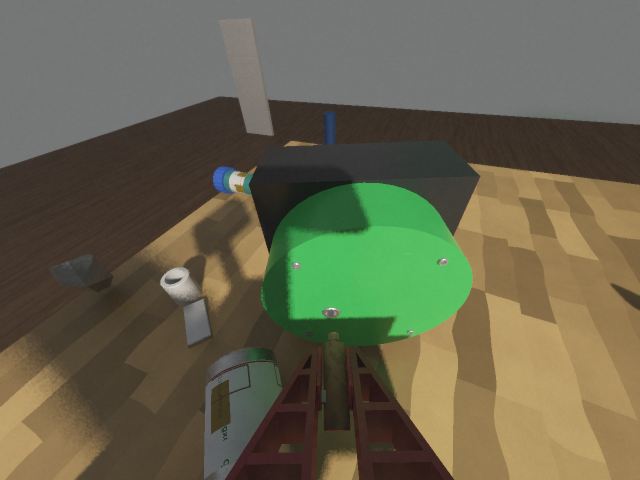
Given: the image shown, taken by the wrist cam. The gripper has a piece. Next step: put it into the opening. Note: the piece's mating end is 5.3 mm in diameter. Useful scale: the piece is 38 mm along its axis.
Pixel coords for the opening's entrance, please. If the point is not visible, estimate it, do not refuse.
(331, 313)
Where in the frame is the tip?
(333, 333)
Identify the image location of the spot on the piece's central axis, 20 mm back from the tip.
(335, 378)
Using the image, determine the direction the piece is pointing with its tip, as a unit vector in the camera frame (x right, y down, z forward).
[-0.02, -0.74, 0.67]
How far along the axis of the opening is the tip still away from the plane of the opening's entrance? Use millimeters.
11 mm
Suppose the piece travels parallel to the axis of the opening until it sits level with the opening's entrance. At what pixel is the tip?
(333, 314)
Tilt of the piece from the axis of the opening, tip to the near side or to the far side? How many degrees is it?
5 degrees to the near side
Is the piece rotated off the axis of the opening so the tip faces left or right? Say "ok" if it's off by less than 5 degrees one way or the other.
ok
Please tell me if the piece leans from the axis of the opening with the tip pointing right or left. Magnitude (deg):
0 degrees
